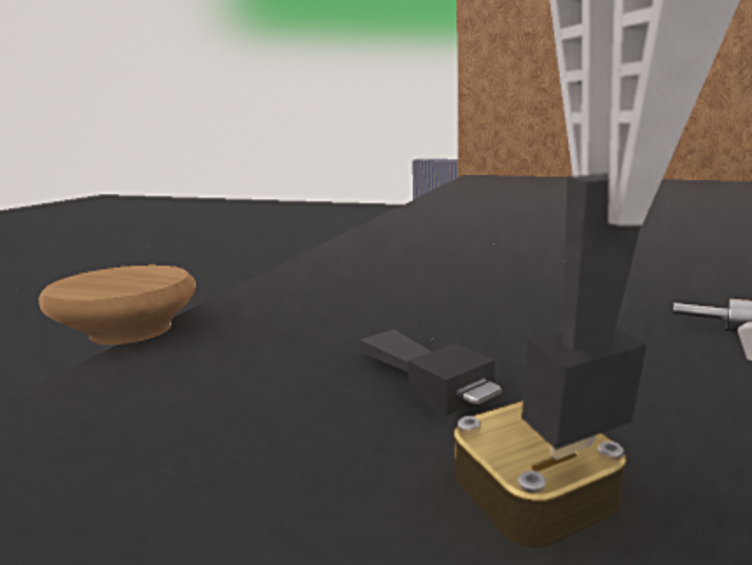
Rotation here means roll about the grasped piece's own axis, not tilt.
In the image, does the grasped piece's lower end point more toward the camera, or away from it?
Away
